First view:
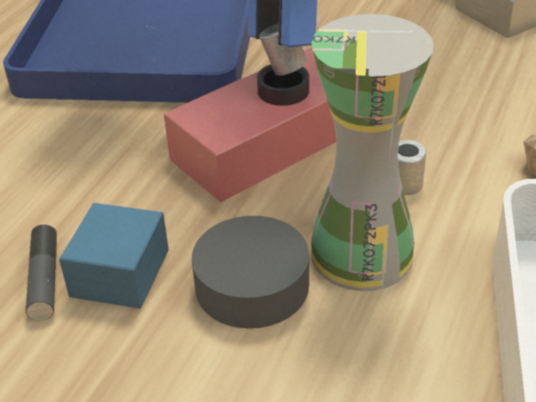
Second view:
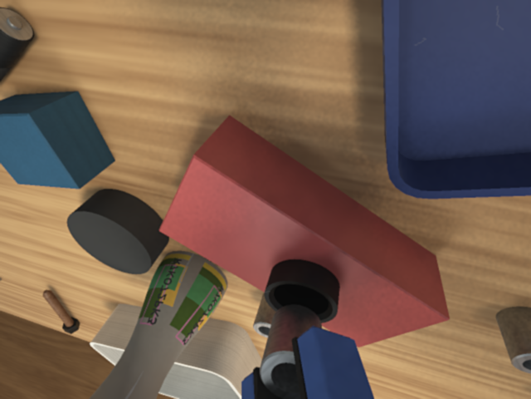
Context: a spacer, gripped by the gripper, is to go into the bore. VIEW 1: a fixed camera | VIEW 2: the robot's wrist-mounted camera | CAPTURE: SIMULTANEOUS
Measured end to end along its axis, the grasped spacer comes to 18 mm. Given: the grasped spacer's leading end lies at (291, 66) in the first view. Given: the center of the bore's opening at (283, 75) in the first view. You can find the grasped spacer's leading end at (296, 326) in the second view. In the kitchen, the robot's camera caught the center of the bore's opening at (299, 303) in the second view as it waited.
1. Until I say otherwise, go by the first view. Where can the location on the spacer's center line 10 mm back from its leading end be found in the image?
(282, 46)

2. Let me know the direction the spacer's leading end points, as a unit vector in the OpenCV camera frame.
[0.39, 0.81, 0.43]

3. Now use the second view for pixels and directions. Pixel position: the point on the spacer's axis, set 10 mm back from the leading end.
(293, 351)

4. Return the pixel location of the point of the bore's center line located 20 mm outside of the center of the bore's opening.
(285, 371)

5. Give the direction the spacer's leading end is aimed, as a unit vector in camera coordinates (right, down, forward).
[0.20, -0.28, 0.94]

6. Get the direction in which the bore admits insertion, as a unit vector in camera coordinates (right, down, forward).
[0.27, -0.63, 0.73]

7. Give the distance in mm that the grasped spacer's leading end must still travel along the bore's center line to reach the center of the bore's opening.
5.5 mm

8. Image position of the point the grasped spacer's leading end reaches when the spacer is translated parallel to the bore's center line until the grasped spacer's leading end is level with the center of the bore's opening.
(299, 310)

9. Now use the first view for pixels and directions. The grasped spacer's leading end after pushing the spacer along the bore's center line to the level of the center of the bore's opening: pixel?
(291, 76)

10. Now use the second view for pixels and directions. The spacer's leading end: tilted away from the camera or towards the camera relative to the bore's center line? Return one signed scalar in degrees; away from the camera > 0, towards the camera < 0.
+24

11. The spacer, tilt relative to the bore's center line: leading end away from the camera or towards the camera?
Away

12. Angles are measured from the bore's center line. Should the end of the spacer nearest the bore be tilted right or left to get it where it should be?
right

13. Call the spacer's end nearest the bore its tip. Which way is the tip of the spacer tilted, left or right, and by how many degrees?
Left, 3 degrees

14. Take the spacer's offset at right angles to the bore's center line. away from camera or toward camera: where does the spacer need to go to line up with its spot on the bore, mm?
toward camera, 3.8 mm

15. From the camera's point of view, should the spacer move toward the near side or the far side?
Toward the near side.

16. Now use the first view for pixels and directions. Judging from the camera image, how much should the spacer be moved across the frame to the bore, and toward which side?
3.7 mm toward the left

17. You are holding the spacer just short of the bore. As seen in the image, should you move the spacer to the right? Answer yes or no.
No

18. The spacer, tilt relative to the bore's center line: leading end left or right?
Right
